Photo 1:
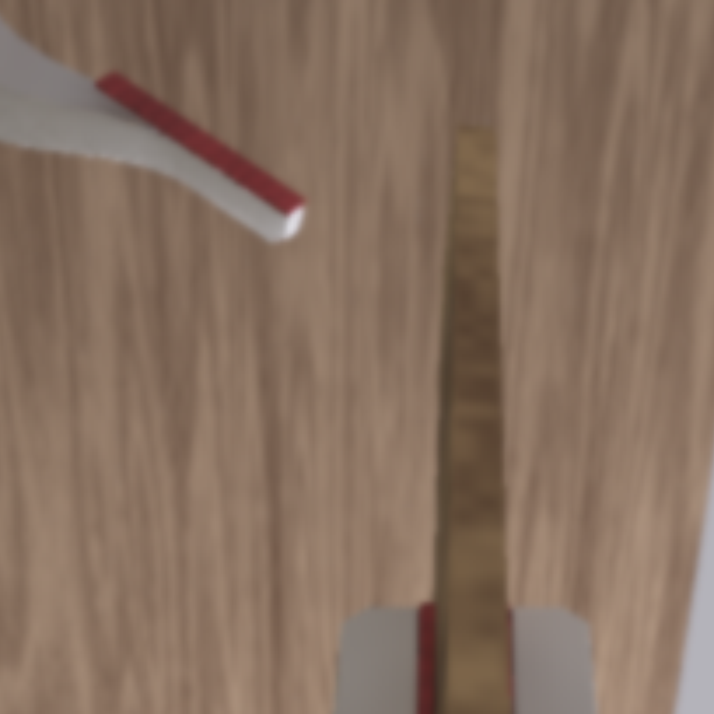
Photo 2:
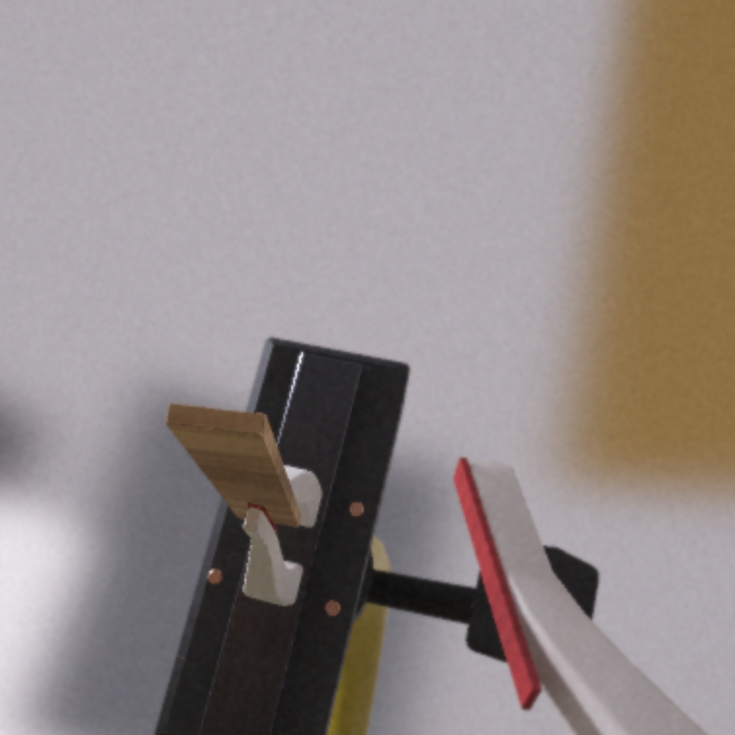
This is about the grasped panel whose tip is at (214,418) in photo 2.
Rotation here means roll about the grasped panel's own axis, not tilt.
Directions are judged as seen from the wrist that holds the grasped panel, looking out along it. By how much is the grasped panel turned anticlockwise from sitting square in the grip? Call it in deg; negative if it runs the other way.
-5.6

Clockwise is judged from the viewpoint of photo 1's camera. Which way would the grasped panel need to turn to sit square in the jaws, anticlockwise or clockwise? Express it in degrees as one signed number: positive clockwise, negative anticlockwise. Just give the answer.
-5.6

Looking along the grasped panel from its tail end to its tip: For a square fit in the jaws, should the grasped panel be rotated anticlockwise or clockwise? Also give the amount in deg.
5.6° anticlockwise

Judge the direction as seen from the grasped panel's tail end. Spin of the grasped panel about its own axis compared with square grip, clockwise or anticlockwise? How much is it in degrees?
5.6° clockwise
